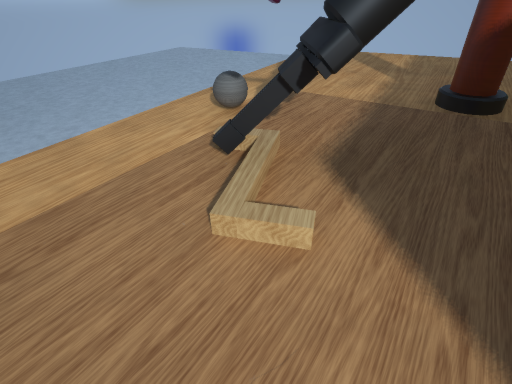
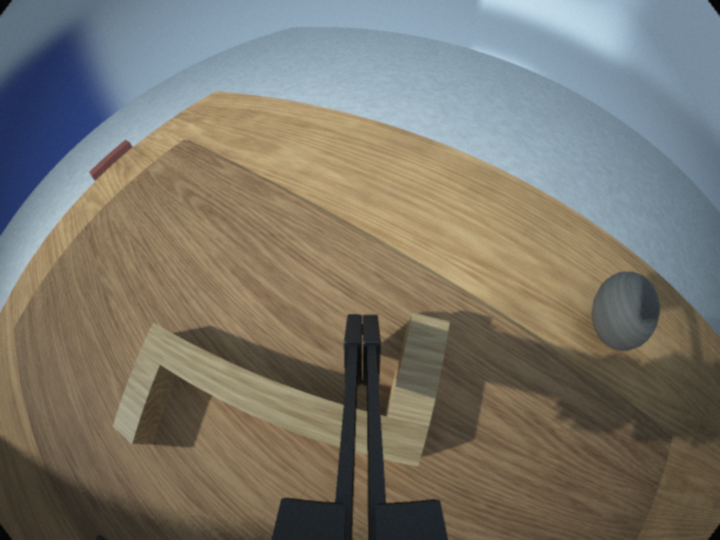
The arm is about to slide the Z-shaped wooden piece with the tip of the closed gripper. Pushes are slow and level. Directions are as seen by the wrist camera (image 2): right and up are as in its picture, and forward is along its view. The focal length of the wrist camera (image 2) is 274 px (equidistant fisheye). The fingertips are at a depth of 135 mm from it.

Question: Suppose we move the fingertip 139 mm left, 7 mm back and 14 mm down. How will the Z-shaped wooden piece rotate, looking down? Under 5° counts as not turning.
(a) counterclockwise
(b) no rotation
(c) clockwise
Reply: a
